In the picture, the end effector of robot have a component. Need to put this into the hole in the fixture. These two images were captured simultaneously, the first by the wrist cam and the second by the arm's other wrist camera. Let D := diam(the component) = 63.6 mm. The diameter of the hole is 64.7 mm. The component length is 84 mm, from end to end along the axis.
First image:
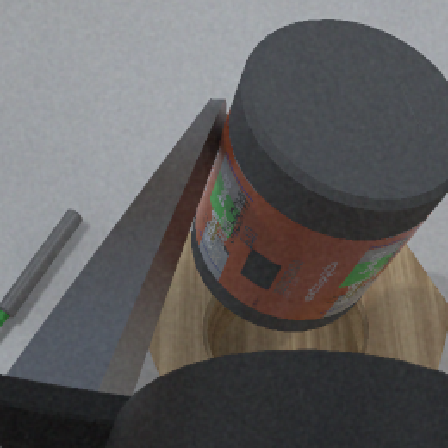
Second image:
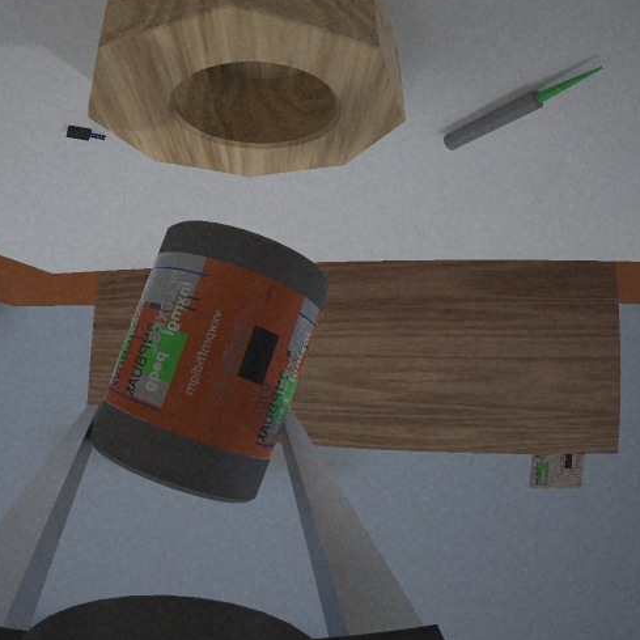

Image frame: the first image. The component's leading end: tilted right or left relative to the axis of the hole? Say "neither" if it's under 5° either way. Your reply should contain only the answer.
Left

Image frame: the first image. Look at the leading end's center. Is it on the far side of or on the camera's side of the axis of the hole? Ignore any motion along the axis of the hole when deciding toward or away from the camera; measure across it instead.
Far side

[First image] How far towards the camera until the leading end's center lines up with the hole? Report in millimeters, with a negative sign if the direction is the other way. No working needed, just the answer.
5.8

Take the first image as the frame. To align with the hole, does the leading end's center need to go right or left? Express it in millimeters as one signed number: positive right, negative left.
-0.7

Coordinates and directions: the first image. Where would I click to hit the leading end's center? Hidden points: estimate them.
(280, 249)

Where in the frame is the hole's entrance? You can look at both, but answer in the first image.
(285, 328)

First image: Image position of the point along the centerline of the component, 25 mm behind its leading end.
(300, 214)

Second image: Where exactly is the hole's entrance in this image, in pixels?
(255, 111)

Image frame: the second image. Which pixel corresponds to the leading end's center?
(248, 256)

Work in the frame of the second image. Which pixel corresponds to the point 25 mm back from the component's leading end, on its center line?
(226, 319)

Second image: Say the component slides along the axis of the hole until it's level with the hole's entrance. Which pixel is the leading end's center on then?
(254, 118)

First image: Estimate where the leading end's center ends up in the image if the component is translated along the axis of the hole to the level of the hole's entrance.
(285, 315)
